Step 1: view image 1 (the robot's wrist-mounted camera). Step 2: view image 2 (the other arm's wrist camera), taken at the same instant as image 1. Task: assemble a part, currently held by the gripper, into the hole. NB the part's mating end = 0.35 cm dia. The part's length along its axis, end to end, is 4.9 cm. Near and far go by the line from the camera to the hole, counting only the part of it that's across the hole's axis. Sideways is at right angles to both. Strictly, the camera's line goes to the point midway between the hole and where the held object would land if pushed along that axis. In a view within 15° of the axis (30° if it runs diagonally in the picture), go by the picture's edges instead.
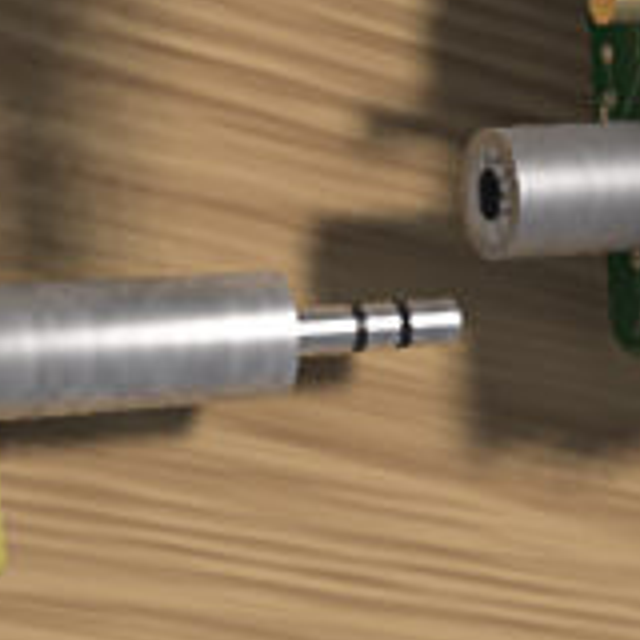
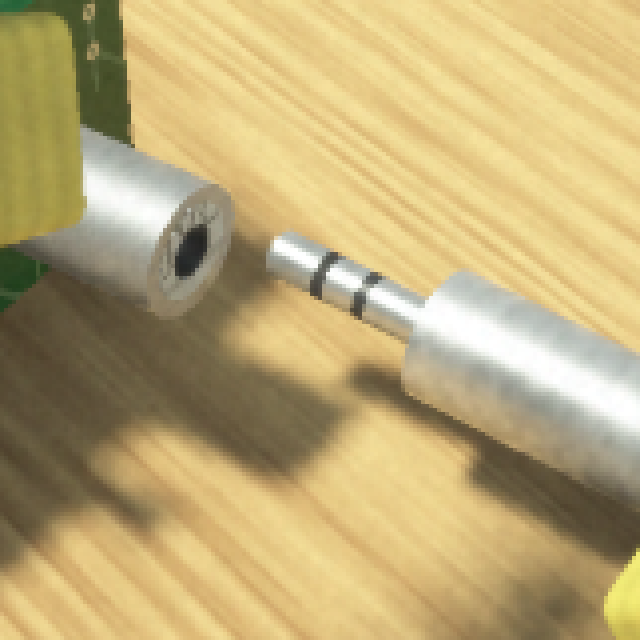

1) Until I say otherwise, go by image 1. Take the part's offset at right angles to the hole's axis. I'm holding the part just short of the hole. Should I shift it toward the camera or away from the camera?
I should shift it toward the camera.
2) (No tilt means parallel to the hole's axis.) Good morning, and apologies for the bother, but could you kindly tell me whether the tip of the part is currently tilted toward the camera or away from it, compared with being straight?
Toward
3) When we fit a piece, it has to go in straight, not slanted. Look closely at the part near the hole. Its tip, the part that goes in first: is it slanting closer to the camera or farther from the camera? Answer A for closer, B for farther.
A
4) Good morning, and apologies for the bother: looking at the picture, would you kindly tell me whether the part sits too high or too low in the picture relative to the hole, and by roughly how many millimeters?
Too low, by 9 mm
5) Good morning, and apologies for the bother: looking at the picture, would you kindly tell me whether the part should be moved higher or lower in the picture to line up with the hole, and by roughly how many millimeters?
Higher, by 9 mm
